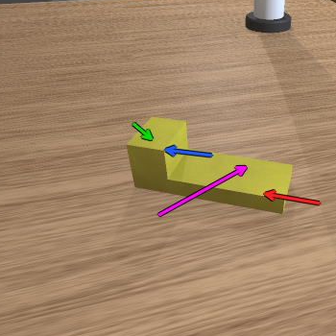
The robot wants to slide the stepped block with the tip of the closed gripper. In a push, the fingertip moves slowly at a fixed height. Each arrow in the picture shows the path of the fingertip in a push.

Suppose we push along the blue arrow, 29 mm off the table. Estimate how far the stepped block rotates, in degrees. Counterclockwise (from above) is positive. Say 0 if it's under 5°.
0
